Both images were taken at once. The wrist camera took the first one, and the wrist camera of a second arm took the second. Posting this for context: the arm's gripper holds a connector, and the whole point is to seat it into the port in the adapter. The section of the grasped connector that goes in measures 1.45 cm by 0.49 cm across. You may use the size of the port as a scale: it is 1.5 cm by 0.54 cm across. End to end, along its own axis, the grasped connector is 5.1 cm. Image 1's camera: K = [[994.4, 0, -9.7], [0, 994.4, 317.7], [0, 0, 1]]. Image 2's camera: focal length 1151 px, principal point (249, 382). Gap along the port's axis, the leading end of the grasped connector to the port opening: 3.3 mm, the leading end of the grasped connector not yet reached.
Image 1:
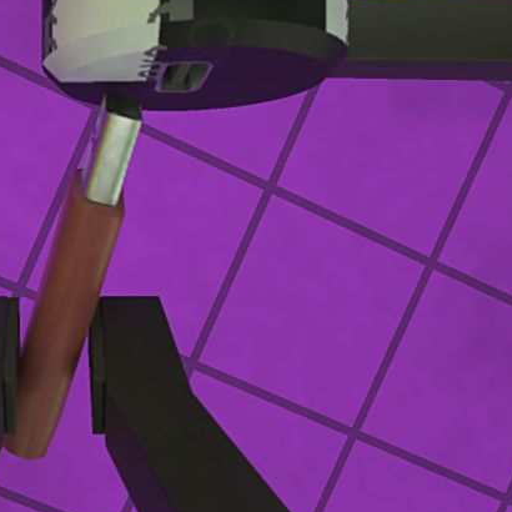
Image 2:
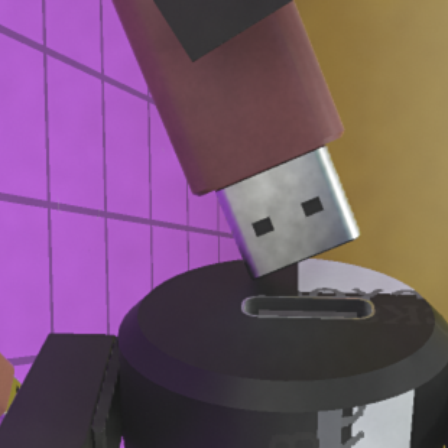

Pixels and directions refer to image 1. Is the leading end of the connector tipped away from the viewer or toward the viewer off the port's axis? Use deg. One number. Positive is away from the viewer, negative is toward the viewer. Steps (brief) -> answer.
If it were straight, the connector would be seen about 77° from end-on
It's seen about 100° from end-on
Its back end leans 100 - 77 = 23° away from the viewer, so its leading end points toward the viewer
Final answer: -23

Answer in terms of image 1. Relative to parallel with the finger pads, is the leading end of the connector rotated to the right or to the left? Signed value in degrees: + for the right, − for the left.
15

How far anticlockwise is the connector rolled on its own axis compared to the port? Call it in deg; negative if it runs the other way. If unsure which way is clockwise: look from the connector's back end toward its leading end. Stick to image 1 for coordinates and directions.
-1

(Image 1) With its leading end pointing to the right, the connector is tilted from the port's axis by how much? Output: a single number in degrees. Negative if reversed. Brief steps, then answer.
Leading end at (123, 104)
50 mm back along its center line: (27, 424)
If it were straight, that would be at (124, 486)
The difference has a component of 106.8 px to the left
At about 7.09 px/mm, that's 106.8 / 7.09 = 15.1 mm
Its back end leans asin(15.1 / 50) = 18° that way, so its leading end points to the right
Final answer: 18

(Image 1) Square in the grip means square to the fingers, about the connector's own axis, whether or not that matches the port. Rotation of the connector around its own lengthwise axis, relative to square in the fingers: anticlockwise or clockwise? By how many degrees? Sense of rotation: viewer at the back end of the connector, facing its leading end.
Anticlockwise, 2°

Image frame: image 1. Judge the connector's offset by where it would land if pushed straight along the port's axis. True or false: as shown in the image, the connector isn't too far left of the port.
False

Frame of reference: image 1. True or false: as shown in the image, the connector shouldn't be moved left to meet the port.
True
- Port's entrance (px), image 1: (182, 77)
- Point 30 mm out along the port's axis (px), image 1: (182, 307)
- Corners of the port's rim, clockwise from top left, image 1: (167, 62), (212, 62), (195, 91), (155, 91)
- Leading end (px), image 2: (306, 257)
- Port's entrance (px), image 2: (307, 307)
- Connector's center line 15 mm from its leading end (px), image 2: (259, 142)
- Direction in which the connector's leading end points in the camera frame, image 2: [0.38, 0.91, 0.17]
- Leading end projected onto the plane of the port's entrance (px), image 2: (305, 282)
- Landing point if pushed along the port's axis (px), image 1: (123, 79)

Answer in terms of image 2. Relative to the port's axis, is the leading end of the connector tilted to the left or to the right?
Right

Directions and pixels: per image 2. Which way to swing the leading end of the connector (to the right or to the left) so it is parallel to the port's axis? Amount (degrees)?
Left, 24°
